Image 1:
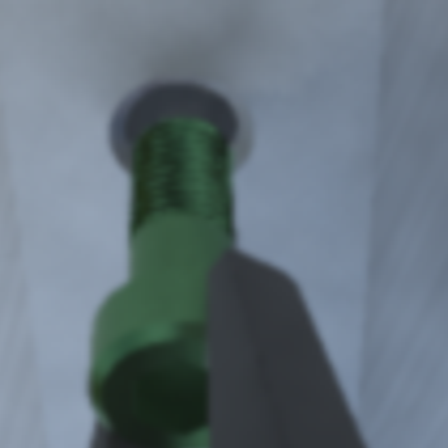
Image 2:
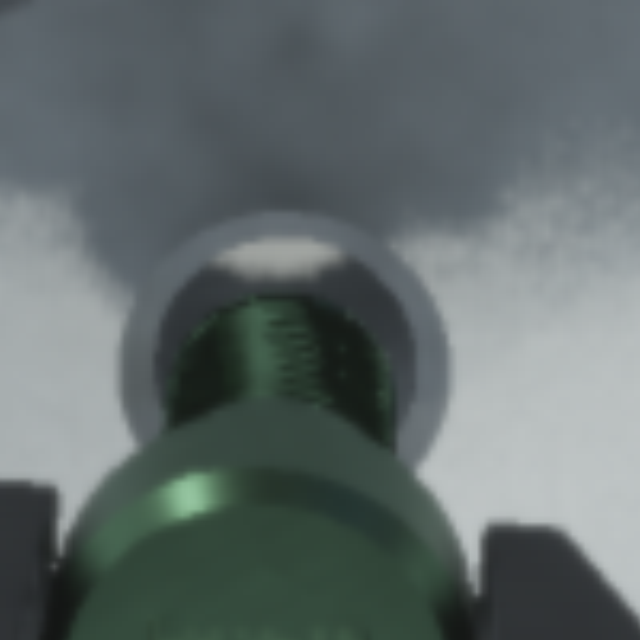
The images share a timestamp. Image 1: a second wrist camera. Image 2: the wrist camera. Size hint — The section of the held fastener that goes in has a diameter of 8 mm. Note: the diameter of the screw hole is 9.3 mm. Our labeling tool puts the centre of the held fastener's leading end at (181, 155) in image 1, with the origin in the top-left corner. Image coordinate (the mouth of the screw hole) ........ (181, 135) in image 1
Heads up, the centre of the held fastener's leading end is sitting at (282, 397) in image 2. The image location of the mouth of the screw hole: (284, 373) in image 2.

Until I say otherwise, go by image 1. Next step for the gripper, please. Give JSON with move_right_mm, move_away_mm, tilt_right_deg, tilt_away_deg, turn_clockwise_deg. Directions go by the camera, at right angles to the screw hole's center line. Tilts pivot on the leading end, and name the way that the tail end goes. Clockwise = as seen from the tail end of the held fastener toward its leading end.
{"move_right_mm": 0.0, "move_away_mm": 0.0, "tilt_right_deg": 0, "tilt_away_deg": 0, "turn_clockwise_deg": 0}
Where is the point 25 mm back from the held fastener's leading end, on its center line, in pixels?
(182, 378)
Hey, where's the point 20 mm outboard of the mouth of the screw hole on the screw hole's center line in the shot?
(182, 300)
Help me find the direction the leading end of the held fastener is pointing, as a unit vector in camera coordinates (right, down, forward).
[0.02, -0.70, 0.72]
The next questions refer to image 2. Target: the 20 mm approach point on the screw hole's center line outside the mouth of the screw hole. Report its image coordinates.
(267, 568)
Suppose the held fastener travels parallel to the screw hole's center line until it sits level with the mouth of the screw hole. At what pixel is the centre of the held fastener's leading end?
(285, 373)
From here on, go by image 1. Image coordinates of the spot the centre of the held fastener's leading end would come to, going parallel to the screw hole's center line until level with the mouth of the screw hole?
(181, 135)
